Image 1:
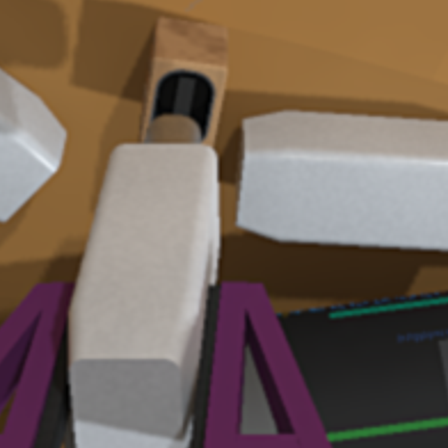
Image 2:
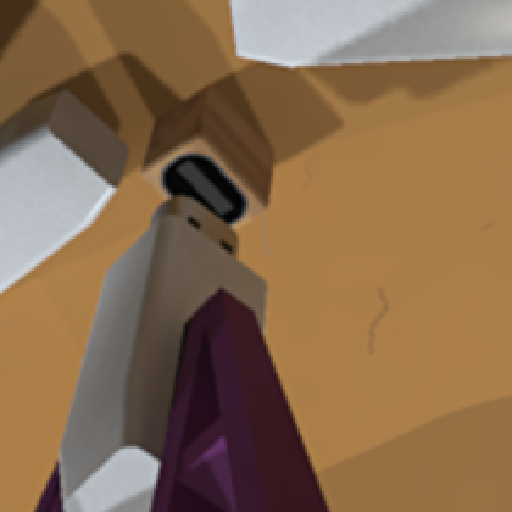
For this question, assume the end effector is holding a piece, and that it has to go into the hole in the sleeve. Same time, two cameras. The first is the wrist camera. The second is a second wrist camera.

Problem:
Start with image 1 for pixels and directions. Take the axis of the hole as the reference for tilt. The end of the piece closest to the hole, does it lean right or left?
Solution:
It leans right.

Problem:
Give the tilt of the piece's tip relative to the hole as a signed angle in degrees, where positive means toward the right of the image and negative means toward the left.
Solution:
+4°

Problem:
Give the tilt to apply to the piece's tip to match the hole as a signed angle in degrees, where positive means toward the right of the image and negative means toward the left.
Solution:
-4°

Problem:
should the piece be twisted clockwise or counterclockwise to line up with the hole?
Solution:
clockwise

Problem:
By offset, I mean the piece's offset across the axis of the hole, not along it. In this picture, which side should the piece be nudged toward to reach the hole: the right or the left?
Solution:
It should be nudged toward the right.

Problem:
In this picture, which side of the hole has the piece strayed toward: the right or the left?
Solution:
It has strayed toward the left.

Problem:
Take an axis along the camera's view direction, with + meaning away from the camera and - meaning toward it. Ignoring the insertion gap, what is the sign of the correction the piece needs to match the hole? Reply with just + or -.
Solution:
-

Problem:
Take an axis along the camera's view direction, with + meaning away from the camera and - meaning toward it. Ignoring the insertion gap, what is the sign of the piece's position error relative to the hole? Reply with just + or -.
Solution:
+
